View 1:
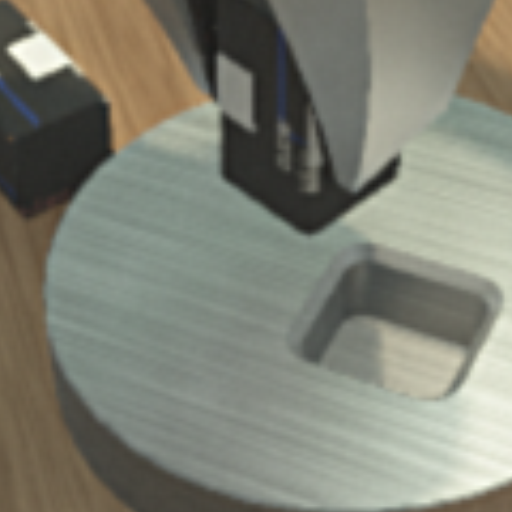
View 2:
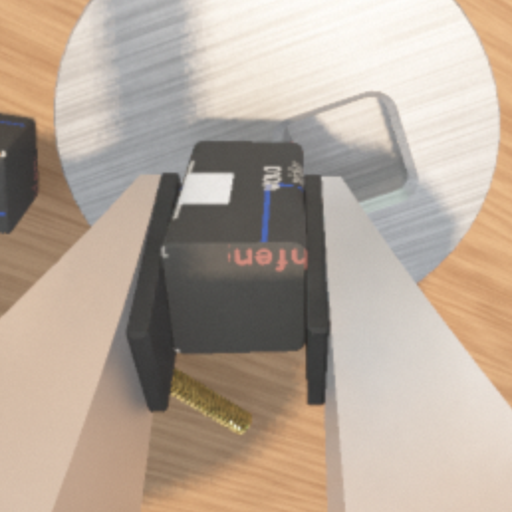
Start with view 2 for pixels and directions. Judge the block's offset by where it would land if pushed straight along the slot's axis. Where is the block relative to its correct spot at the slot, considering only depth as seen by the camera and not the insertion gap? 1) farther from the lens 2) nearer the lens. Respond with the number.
2

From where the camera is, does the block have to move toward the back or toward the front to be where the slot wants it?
back

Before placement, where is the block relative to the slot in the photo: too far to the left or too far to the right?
It's too far to the left.

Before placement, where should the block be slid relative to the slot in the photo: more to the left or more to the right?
It should be slid more to the right.

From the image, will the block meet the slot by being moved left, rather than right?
No

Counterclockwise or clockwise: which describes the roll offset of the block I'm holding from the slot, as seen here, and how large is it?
Clockwise, 21°.

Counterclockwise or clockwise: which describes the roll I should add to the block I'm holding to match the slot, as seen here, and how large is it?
Counterclockwise, 21°.
